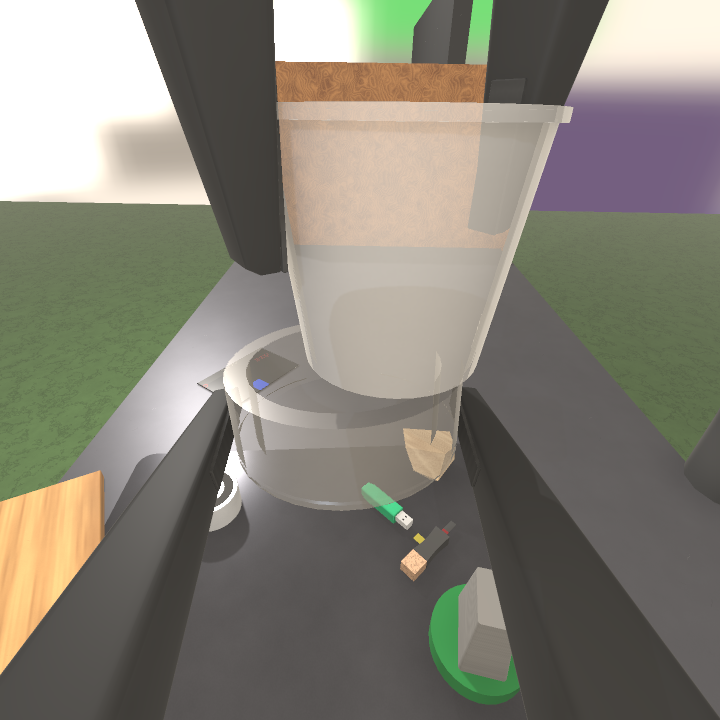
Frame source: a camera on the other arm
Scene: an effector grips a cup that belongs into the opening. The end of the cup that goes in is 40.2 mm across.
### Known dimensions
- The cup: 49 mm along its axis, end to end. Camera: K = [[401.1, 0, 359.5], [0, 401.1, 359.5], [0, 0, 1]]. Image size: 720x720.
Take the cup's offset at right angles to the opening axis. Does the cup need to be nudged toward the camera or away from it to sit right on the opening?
Away from it
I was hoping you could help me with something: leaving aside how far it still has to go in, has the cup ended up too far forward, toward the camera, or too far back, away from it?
forward
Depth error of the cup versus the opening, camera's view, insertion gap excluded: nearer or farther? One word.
nearer
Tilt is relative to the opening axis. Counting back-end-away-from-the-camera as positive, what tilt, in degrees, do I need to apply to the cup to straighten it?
5 degrees
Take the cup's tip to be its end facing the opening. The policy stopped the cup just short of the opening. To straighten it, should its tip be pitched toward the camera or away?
Its tip should be pitched toward the camera.
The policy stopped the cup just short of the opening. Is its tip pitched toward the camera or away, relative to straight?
Its tip is pitched away from the camera.
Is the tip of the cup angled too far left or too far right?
Too far left
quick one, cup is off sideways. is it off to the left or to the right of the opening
to the right
